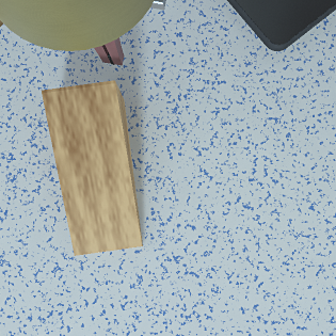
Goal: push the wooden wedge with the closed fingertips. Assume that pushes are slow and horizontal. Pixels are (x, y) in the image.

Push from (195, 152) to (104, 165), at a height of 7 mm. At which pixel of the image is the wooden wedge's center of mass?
(93, 151)

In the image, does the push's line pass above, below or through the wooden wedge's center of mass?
Below it

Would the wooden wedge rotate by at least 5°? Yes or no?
Yes
